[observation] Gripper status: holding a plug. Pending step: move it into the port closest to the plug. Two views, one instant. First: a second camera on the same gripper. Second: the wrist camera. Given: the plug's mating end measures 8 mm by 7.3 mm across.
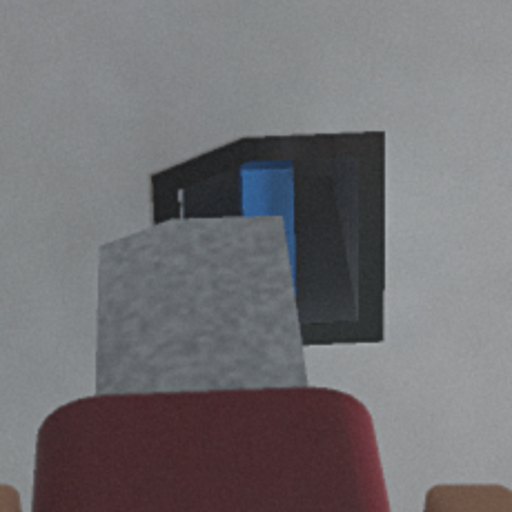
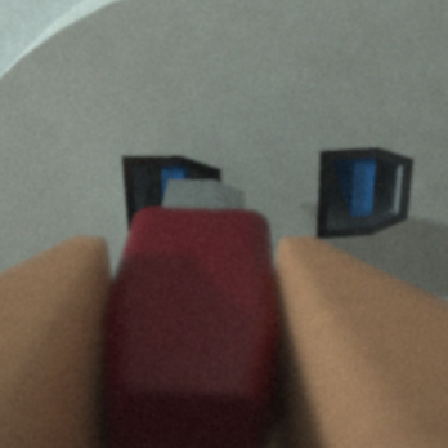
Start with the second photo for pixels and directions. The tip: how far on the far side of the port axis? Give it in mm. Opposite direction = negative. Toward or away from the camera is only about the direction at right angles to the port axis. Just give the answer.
0

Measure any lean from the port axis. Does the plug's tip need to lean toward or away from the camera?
It needs to lean toward the camera.

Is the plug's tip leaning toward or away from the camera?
It's leaning away from the camera.

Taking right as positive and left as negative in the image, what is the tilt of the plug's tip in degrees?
2°

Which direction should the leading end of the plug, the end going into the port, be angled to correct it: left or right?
left

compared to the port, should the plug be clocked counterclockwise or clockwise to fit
counterclockwise

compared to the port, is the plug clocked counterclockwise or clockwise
clockwise

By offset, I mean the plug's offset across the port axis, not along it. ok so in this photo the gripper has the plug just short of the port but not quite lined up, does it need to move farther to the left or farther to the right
farther to the left

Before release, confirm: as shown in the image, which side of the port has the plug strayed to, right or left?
Right

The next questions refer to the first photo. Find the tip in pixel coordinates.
(190, 294)

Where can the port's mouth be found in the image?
(270, 244)

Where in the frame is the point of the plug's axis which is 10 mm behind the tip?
(202, 489)

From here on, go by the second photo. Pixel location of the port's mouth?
(173, 201)

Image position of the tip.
(206, 216)

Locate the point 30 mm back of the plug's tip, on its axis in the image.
(184, 433)

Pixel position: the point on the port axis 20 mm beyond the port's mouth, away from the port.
(158, 327)

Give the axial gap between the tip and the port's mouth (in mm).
3 mm

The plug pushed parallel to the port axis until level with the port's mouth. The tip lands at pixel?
(207, 200)

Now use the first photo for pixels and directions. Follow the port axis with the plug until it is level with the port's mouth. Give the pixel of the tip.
(190, 248)

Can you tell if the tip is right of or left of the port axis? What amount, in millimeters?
Left, 3 mm

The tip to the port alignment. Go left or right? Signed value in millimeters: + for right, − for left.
3
